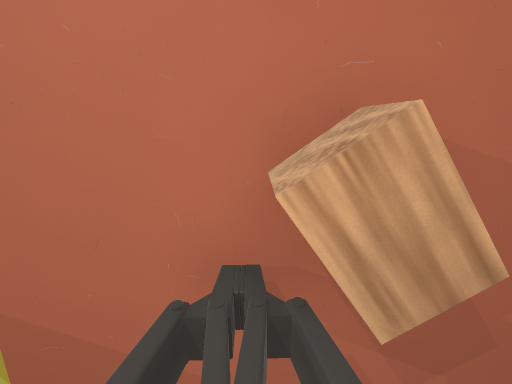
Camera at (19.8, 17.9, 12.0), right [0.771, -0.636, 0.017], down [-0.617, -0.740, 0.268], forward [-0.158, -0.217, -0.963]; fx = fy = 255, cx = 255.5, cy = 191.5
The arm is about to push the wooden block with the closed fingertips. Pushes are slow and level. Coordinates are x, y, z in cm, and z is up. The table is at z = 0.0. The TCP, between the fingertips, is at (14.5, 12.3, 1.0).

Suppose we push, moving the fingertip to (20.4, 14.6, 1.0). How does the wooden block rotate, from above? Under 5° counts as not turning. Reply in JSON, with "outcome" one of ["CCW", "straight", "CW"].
{"outcome": "CW"}
